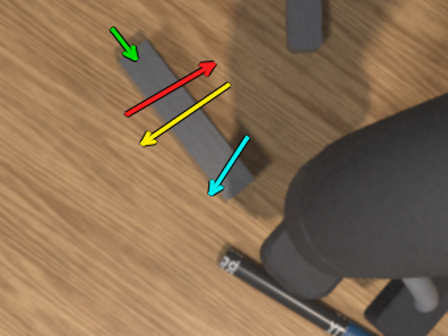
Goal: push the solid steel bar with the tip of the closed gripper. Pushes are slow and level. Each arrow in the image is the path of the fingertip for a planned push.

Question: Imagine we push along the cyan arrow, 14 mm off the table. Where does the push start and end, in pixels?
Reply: From [247, 137] to [211, 193]

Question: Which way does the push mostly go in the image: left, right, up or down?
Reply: down

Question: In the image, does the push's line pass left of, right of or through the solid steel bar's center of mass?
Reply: Right of it

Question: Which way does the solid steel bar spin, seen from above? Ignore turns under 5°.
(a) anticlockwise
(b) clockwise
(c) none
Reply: b
